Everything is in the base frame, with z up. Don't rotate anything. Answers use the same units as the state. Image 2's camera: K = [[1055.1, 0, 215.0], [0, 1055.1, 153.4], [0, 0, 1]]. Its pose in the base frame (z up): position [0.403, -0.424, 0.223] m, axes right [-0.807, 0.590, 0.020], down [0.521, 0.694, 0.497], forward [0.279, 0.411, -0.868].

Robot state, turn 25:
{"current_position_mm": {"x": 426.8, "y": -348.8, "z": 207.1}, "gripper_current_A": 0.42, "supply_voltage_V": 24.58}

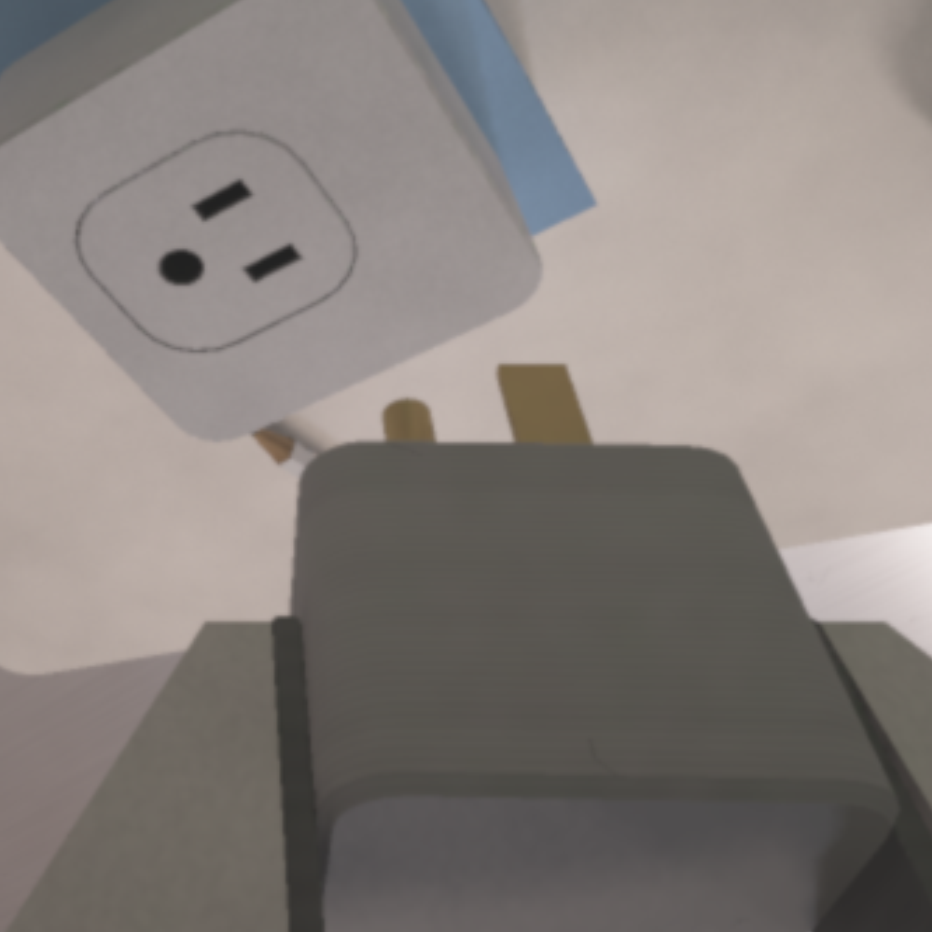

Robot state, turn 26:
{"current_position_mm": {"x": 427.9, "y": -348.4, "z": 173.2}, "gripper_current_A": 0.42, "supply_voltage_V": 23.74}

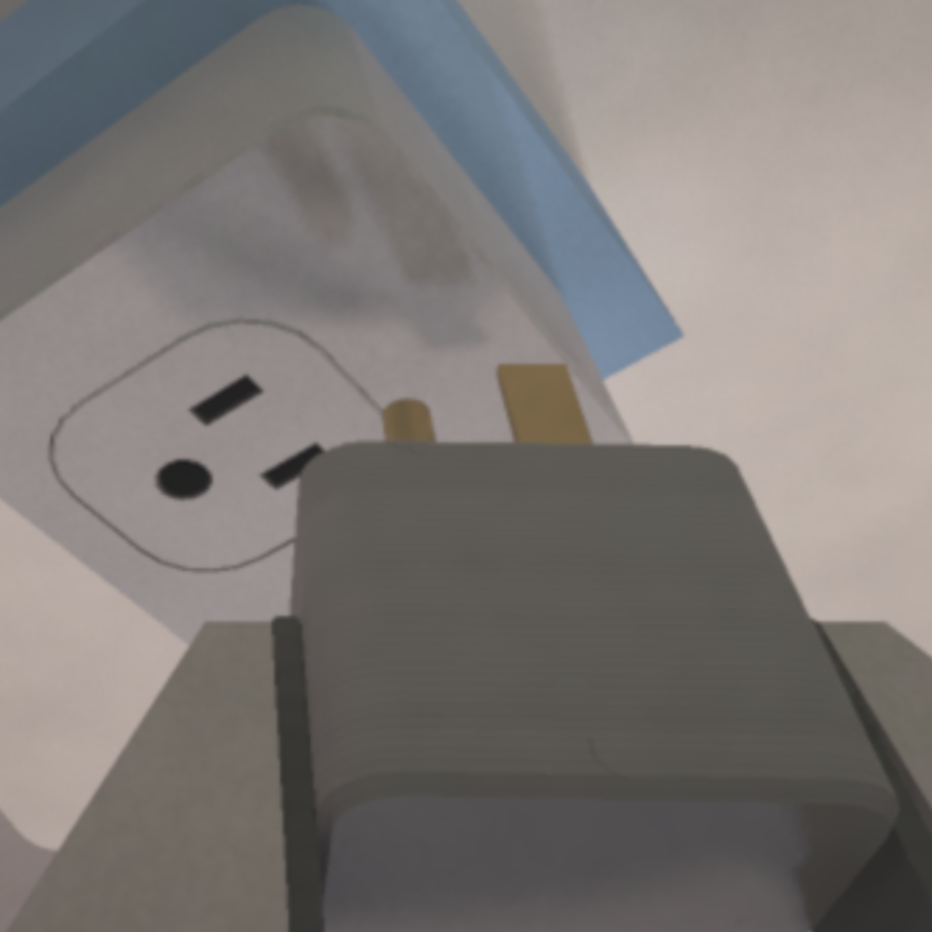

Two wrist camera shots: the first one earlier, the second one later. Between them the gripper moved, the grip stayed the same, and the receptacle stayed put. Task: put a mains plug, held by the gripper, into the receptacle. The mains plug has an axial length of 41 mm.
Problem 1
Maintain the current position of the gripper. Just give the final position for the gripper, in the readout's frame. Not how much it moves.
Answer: {"x": 427.9, "y": -348.4, "z": 173.2}
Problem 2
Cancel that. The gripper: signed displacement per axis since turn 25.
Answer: {"x": 1.1, "y": 0.4, "z": -33.9}
